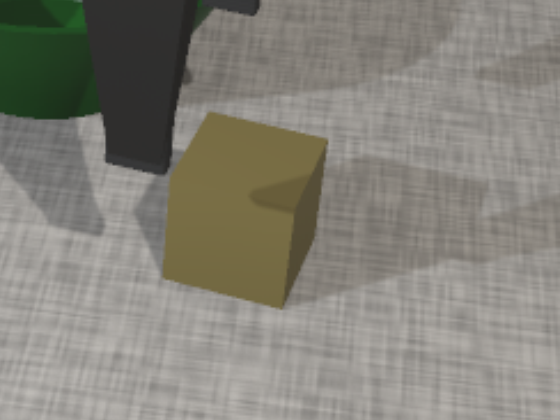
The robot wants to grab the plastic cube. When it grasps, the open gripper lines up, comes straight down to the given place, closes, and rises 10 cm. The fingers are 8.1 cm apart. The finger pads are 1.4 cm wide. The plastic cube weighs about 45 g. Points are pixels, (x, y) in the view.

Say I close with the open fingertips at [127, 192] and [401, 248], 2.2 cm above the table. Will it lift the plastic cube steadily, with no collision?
Yes.
